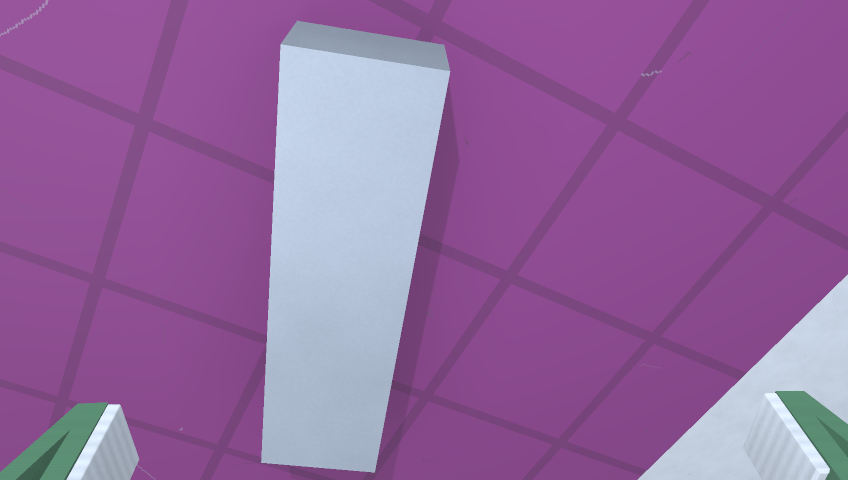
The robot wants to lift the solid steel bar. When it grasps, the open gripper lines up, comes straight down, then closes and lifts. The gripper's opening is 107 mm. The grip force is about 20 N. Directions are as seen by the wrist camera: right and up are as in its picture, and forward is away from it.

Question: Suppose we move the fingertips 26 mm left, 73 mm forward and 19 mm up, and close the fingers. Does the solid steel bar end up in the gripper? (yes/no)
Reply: yes

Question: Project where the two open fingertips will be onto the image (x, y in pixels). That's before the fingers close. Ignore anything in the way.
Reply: (159, 286) and (529, 281)

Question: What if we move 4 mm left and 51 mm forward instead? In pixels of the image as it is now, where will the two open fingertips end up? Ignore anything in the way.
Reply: (210, 368) and (630, 361)
